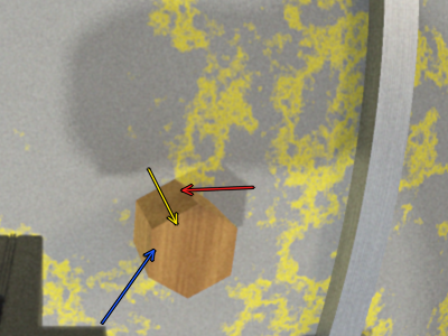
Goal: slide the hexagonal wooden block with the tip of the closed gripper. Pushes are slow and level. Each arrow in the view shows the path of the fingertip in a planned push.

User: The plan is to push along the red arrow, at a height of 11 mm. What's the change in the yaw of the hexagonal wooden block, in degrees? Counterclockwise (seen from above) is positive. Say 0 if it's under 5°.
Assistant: 34
